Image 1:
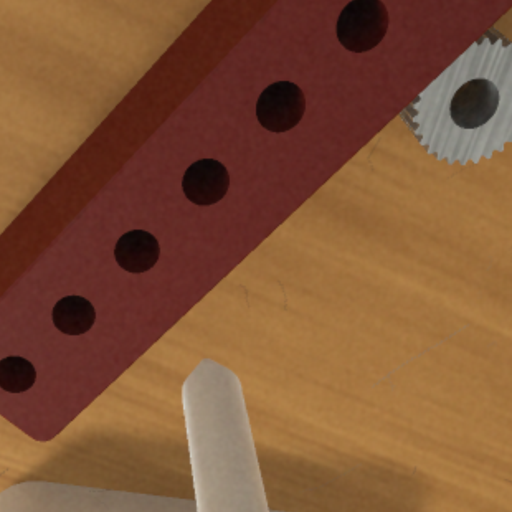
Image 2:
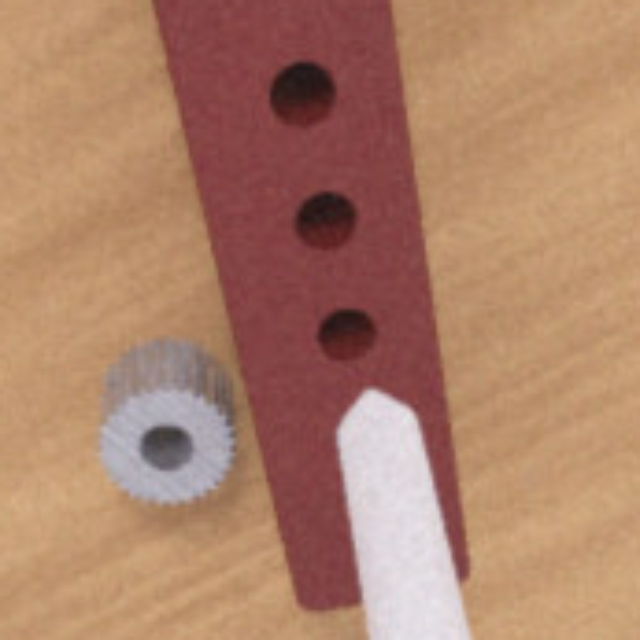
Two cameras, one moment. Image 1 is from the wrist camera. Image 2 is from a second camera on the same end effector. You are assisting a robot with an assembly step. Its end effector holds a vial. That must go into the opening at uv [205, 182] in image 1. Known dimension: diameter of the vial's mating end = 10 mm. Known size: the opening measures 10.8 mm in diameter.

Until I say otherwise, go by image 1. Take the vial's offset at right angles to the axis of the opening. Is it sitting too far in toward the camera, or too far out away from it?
Too far out away from it

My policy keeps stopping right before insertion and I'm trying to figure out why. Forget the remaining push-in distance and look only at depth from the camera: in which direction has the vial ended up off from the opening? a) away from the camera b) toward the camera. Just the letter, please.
a

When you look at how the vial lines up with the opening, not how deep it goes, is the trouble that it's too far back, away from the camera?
Yes

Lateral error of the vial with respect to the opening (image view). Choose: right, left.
Left

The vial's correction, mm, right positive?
7.7 mm

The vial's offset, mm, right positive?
-7.7 mm
